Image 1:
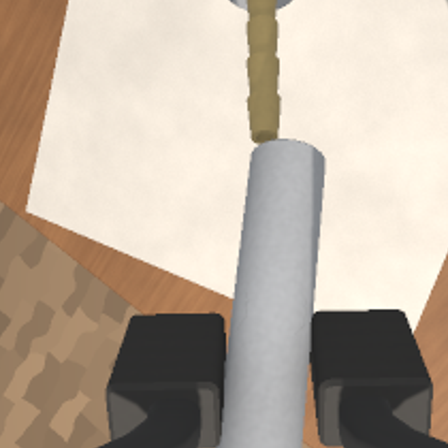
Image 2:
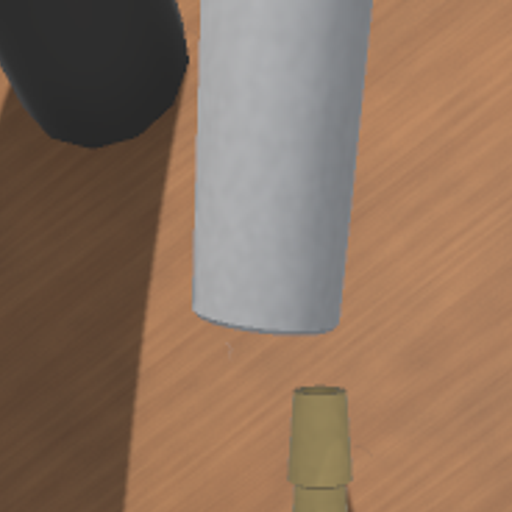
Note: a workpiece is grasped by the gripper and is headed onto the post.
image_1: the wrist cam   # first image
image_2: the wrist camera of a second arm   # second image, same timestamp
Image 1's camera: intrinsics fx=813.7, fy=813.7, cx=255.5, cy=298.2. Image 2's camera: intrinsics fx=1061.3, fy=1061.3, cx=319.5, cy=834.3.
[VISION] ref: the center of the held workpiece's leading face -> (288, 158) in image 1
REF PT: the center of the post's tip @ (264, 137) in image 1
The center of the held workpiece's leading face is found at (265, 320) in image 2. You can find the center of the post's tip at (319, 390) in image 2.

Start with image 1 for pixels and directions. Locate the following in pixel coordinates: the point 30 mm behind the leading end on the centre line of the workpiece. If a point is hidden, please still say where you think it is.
(262, 411)

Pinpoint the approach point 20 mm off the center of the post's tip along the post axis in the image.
(267, 293)

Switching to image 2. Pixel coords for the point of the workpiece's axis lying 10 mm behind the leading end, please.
(279, 117)

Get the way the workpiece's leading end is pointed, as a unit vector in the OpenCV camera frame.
[-0.10, 0.81, 0.58]

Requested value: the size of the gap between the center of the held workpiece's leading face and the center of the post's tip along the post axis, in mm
4 mm

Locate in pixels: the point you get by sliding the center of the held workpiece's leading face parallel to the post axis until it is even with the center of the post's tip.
(267, 391)

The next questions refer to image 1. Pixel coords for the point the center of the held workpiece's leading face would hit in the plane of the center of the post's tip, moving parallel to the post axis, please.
(287, 128)

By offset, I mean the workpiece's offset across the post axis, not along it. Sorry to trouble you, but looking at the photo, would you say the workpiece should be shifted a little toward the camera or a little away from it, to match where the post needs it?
away

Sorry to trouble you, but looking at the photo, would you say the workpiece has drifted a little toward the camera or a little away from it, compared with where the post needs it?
toward

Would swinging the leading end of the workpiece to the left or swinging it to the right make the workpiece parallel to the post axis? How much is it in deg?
left, 6.8°

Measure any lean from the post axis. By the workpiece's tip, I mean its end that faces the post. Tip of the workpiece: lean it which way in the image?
Left

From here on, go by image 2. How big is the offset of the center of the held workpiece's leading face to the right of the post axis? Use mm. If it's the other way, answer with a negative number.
-3

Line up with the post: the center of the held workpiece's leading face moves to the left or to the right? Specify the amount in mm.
right, 3 mm

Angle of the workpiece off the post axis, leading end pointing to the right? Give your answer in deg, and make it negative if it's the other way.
-5.8

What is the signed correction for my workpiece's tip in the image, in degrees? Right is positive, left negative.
5.8°
